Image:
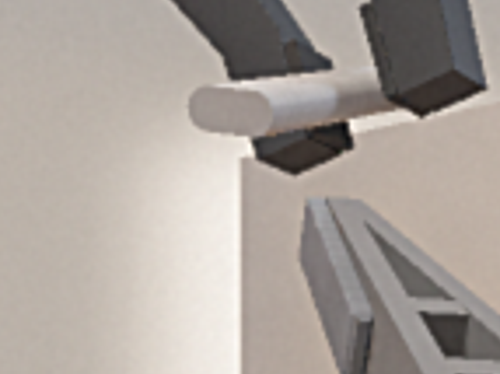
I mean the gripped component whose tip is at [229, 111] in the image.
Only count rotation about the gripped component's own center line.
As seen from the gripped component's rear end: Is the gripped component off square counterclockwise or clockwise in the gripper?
counterclockwise
